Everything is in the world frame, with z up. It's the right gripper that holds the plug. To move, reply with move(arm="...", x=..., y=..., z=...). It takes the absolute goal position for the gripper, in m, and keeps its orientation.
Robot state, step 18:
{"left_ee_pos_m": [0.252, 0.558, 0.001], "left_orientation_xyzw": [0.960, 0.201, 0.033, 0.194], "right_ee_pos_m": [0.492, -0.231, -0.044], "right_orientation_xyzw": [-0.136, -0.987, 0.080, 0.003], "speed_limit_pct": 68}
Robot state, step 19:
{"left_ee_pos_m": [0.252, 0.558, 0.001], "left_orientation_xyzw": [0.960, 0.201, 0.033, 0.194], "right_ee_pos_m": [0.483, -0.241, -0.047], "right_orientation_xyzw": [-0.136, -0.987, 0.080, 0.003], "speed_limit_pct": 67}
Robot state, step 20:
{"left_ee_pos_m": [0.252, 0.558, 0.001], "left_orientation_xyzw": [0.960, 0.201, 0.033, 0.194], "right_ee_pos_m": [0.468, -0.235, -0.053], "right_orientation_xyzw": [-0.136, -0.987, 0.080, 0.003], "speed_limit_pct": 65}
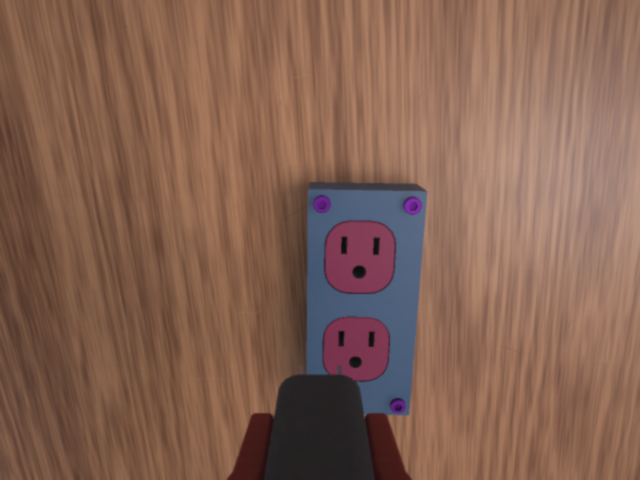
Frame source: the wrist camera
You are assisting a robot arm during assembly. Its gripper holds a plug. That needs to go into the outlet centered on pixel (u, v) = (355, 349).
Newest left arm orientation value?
[0.960, 0.201, 0.033, 0.194]
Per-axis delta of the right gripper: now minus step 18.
[-0.024, -0.004, -0.009]
